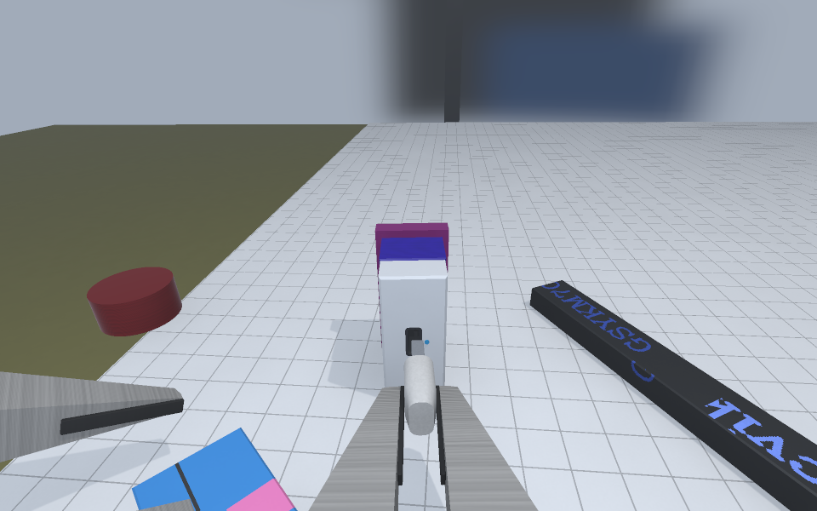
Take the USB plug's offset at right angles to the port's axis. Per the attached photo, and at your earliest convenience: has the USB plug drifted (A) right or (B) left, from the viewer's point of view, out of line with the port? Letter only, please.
A

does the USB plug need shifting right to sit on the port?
no

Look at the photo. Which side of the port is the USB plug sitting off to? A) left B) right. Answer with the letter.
B

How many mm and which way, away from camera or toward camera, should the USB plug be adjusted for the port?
4 mm away from the camera.
